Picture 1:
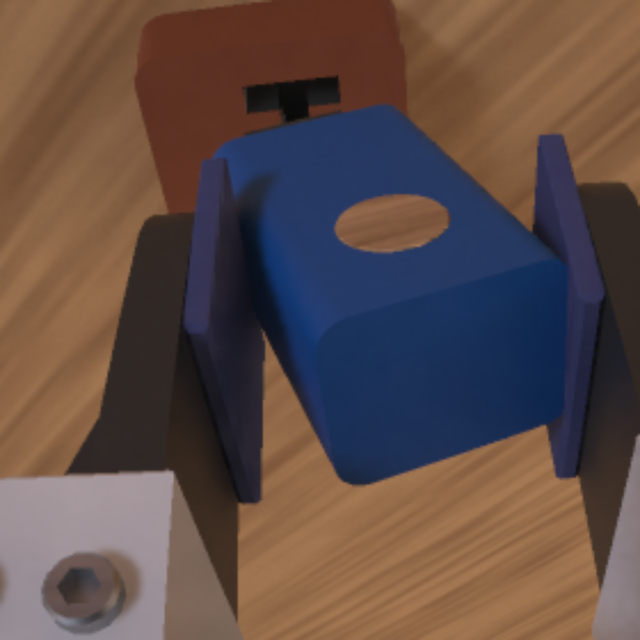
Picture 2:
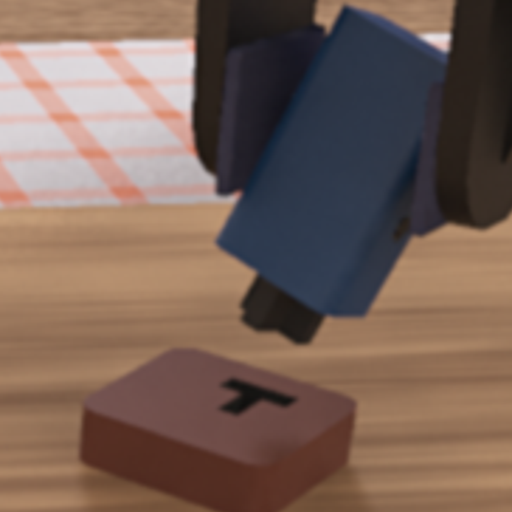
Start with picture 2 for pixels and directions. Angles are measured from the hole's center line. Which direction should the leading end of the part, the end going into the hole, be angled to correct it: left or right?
right

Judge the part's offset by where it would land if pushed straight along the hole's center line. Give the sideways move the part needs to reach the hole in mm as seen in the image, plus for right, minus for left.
-0.9 mm

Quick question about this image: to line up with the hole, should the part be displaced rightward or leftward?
It should be displaced leftward.

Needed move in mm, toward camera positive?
1.8 mm

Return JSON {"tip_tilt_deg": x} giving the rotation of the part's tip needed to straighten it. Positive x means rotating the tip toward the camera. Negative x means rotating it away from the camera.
{"tip_tilt_deg": -9.0}

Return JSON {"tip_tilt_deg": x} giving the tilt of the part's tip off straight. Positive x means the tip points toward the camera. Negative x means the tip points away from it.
{"tip_tilt_deg": 9.0}

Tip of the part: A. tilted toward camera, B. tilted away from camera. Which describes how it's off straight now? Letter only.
A
